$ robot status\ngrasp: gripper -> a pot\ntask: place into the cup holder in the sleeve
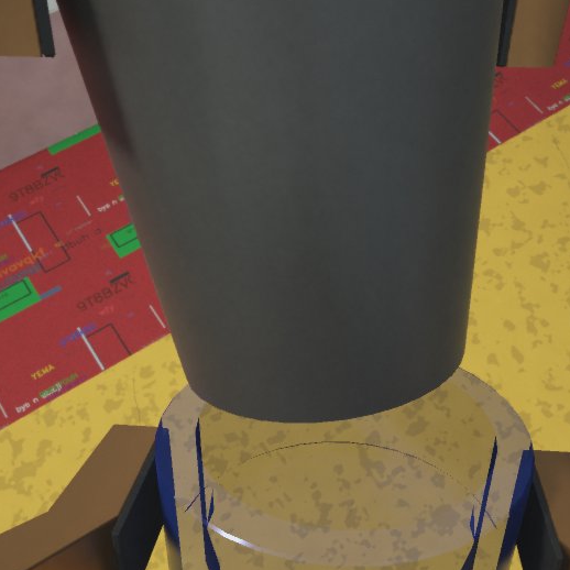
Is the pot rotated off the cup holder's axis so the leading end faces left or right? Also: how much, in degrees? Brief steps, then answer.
Leading end at x=326, y=348
30 mm back along its center line: x=304, y=149
If it were straight, that would be at x=334, y=152
The difference has a component of 30.0 px left
At about 7.46 px/mm, that's 30.0 / 7.46 = 4.0 mm
Its back end leans asin(4.0 / 30) = 8° that way, so its leading end points right
Final answer: Right, 8°
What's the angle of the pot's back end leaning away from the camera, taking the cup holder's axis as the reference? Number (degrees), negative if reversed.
2
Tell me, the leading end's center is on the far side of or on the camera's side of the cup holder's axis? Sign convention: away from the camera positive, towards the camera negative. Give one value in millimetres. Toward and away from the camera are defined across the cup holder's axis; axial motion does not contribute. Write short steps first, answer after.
Leading end at x=326, y=348, cup holder at x=348, y=425
Gap along the axis ≈ 14.0 mm
Pushed straight in, it lands at x=323, y=421
Its miss has a component of 2.7 px away from the camera
Scale that way ≈ 3.42 px/mm
Offset = 2.7 / 3.42 = 0.8 mm
Final answer: 0.8
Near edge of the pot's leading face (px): x=318, y=422
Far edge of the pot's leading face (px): x=331, y=296
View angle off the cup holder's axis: 55°
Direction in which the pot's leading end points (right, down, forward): [0.06, 0.87, 0.49]
